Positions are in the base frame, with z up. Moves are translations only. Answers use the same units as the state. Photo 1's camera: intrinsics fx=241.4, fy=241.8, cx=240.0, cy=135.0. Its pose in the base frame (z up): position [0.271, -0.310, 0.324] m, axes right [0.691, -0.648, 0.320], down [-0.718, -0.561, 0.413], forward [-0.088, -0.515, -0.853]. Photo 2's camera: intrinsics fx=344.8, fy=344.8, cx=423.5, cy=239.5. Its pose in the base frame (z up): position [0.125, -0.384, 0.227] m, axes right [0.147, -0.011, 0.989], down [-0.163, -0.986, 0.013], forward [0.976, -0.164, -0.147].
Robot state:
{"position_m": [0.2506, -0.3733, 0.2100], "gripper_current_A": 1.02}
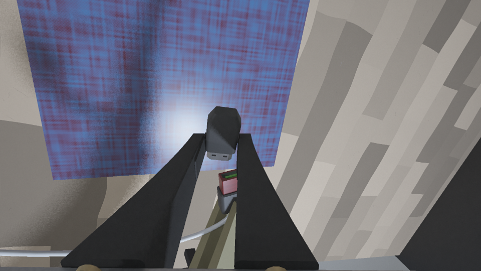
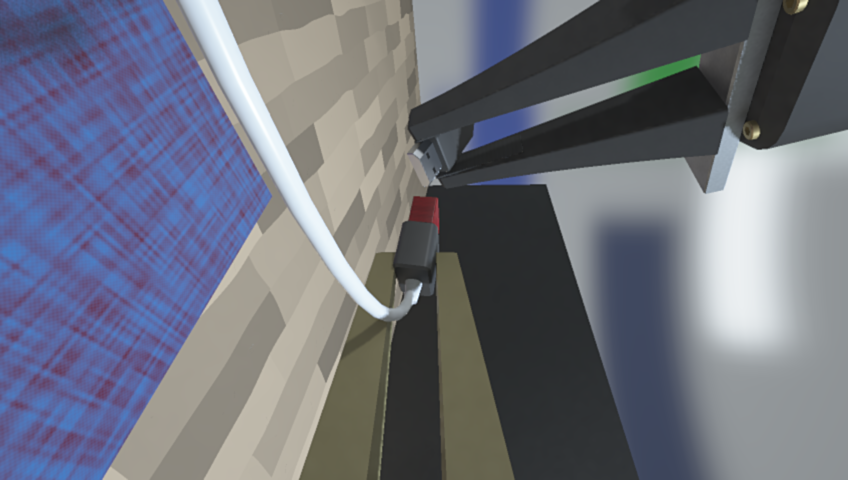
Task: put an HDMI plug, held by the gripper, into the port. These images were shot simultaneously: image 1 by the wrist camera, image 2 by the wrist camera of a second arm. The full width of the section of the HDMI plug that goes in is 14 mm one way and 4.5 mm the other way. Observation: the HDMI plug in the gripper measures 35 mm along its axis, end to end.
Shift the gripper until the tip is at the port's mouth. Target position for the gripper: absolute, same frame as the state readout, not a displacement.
[0.2487, -0.3871, 0.2125]
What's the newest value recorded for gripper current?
1.02 A
